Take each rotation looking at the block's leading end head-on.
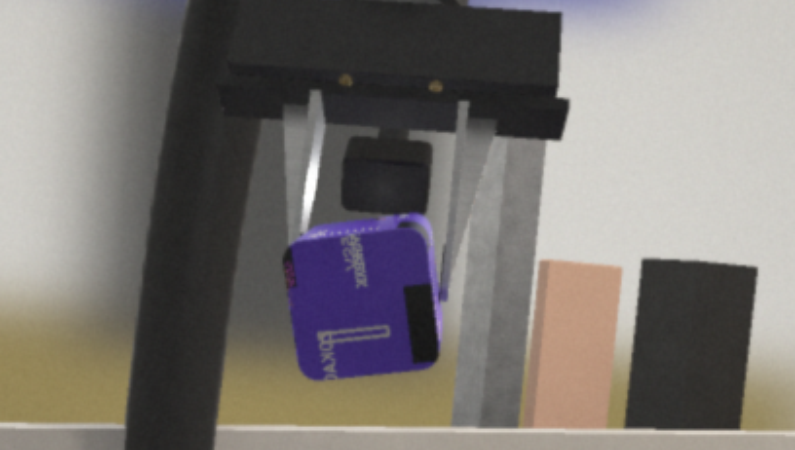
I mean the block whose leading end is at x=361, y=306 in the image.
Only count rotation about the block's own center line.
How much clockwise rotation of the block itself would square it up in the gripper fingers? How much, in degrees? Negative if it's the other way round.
12
